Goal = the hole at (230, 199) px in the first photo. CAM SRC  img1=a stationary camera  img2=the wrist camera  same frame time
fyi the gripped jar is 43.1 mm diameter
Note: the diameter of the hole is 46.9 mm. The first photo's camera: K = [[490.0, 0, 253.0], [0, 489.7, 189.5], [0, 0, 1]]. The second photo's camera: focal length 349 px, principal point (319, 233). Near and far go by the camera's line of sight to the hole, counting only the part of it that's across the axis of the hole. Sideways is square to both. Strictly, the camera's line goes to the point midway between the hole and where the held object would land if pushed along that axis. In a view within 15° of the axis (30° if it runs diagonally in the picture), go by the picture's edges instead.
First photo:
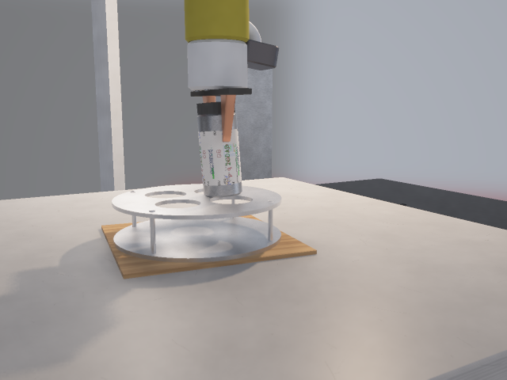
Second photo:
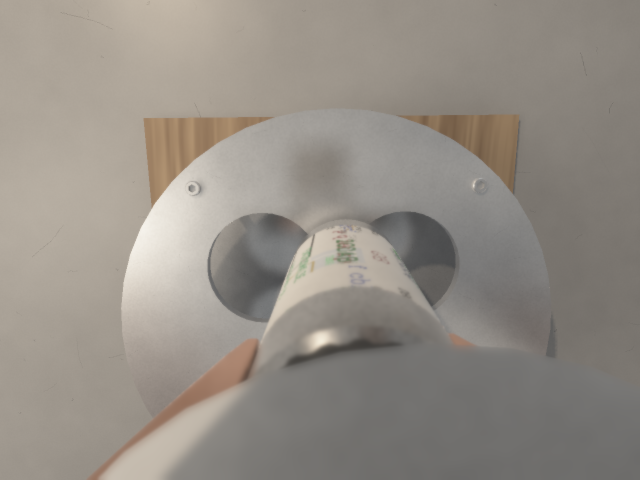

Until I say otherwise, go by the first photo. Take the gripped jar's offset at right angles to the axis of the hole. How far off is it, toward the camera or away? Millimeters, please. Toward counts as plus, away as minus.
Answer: -22.8 mm
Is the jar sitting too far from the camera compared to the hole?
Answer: Yes
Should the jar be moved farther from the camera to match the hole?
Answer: No
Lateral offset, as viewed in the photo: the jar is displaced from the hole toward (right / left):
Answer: Left
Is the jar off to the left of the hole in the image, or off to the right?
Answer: It's off to the left.
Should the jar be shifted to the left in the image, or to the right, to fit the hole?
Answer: It should be shifted to the right.
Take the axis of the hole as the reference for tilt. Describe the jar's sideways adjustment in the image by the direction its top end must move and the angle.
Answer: Right, 4°
